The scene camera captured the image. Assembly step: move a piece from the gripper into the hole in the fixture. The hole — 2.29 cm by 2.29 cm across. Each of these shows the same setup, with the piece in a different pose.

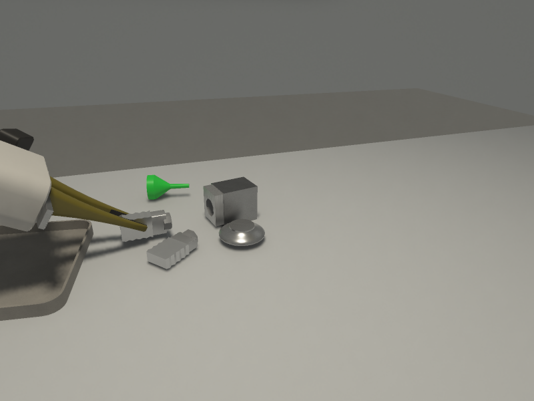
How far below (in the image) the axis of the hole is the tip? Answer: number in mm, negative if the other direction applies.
4.9

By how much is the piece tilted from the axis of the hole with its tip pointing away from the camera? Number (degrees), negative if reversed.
-6

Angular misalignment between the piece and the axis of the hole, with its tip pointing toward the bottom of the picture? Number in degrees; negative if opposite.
4
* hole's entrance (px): [209, 207]

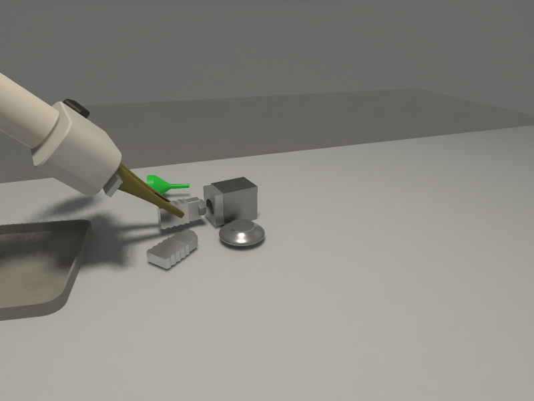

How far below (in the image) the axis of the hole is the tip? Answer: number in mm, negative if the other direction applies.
-2.7

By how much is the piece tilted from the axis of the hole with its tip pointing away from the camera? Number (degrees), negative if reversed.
0

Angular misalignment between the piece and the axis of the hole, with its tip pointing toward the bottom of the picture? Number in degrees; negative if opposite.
0
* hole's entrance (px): [209, 207]

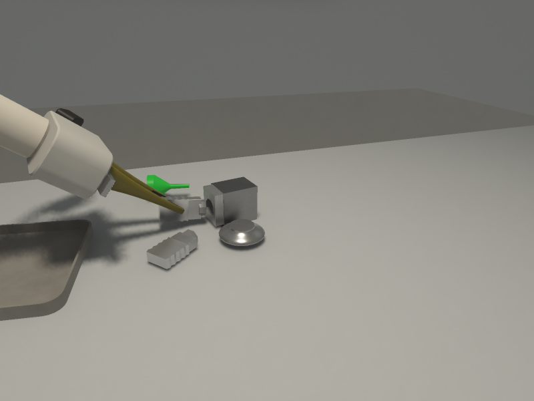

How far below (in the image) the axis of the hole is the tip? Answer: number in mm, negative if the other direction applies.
-1.5

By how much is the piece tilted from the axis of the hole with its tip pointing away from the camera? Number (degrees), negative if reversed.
-6

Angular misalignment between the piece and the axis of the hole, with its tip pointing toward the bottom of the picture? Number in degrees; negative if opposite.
10
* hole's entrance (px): [209, 207]

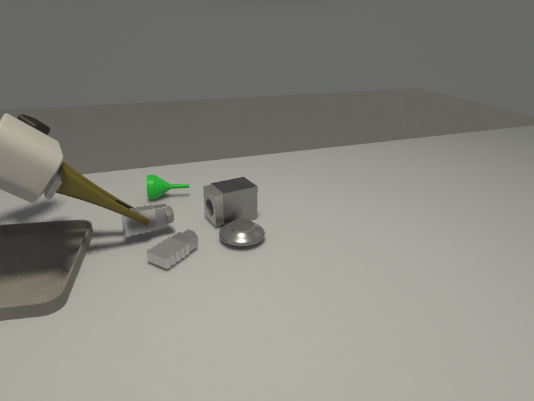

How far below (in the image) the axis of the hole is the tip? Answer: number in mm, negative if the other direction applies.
-2.4

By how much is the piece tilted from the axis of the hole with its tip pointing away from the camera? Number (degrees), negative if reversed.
4

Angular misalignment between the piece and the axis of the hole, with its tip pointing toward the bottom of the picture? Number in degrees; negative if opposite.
2
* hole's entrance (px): [209, 207]

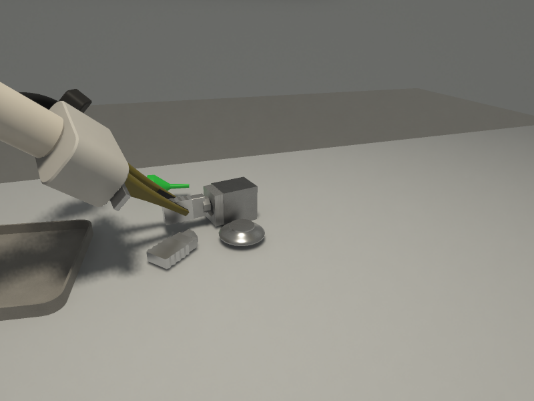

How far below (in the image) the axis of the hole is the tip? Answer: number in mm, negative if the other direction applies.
-5.1

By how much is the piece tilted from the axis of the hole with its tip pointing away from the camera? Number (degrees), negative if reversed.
-6

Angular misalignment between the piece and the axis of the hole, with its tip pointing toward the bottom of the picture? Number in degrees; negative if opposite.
1
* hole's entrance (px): [209, 207]

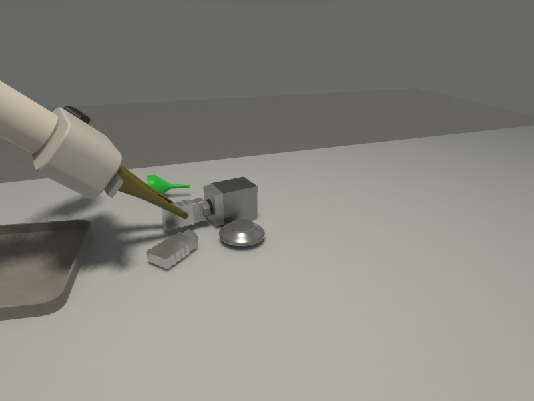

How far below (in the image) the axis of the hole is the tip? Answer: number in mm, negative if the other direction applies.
0.0

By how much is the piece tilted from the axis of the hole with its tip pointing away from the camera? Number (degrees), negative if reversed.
0

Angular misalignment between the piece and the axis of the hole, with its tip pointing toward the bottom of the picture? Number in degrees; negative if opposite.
0
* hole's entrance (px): [209, 207]

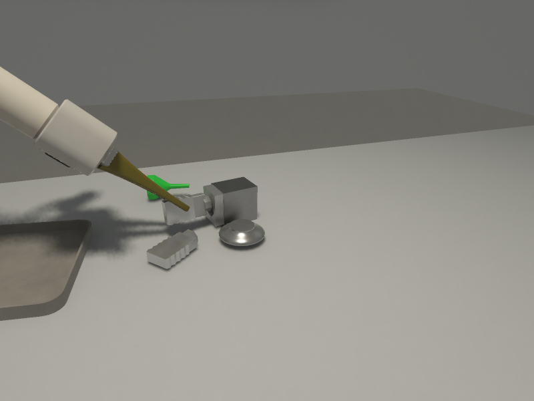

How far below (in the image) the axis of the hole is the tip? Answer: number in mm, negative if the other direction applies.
-6.4

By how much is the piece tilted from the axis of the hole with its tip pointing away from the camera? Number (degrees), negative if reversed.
0

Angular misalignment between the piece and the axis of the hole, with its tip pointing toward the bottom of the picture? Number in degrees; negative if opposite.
0
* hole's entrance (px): [209, 207]
